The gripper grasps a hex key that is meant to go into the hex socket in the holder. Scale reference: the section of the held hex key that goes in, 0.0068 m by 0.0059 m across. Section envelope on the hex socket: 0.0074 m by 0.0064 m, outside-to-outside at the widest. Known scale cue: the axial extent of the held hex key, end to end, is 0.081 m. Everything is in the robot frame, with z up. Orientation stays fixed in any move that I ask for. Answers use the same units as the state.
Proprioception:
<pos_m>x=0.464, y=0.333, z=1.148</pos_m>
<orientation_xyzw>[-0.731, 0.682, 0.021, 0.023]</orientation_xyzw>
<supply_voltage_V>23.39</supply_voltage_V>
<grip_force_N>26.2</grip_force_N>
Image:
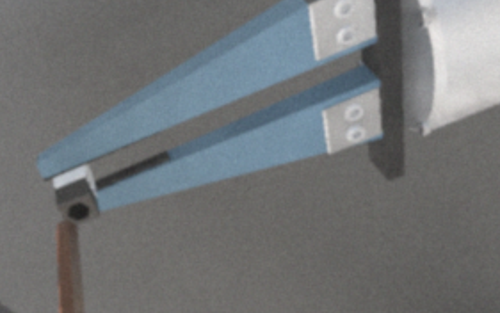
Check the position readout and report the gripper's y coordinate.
0.333
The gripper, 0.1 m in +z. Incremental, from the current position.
x=0.000, y=0.000, z=0.100
